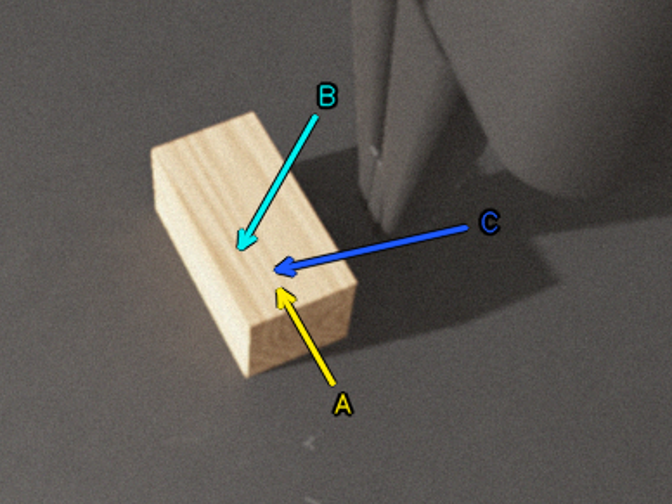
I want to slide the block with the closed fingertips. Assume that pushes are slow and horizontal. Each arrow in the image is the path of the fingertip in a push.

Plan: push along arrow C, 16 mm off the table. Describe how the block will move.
It slides, and turns clockwise by about 25° (seen from above).
